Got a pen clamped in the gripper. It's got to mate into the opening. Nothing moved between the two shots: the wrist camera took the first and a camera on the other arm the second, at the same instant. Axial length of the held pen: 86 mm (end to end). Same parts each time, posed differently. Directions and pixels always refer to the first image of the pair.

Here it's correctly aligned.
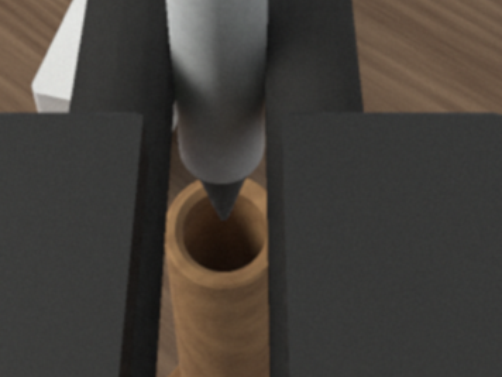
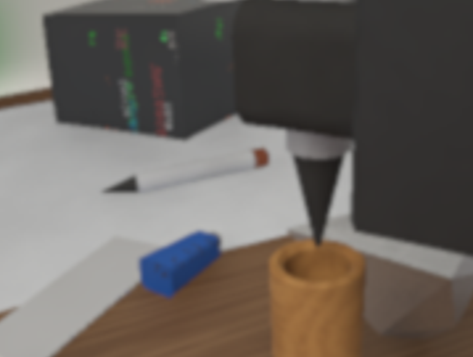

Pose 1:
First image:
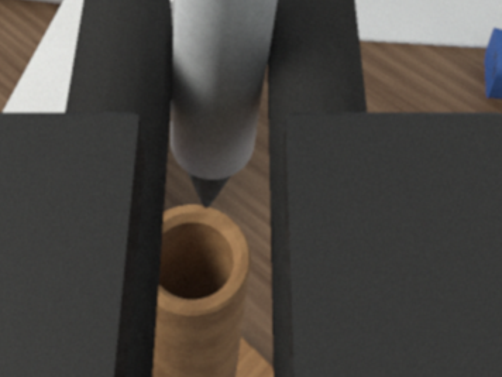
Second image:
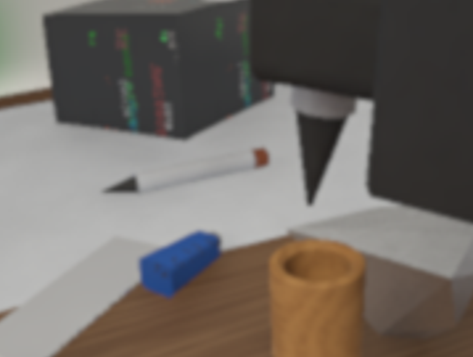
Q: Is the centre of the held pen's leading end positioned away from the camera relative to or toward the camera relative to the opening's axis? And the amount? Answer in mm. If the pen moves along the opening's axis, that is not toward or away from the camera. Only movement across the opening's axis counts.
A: away, 2.2 mm

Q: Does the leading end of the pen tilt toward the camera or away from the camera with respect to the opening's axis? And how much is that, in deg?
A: away, 7°

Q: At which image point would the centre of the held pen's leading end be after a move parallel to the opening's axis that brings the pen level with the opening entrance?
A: (203, 242)

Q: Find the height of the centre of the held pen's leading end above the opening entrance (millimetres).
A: 9.2 mm
